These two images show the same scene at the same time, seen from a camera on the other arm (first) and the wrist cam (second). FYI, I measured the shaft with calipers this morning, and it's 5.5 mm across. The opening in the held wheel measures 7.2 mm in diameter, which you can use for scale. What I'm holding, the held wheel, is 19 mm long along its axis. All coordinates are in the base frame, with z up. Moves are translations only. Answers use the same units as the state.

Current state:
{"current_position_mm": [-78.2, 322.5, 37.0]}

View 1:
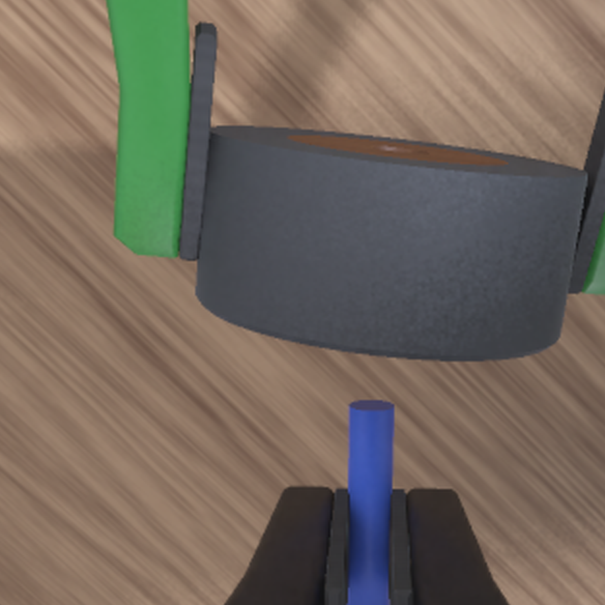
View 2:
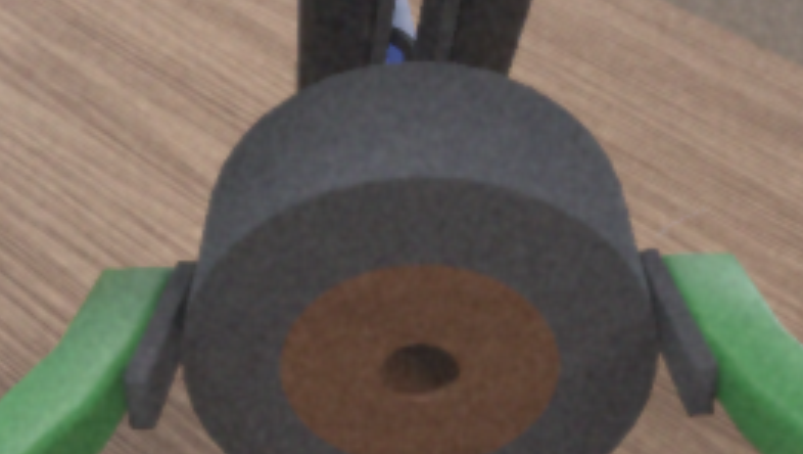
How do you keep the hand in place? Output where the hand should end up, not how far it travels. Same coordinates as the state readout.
[-78.2, 322.5, 37.0]
